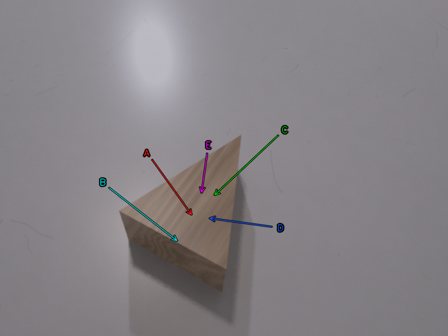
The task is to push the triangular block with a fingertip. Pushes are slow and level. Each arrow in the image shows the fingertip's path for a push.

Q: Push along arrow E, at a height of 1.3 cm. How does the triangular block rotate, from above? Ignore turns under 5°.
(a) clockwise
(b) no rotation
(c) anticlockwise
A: a
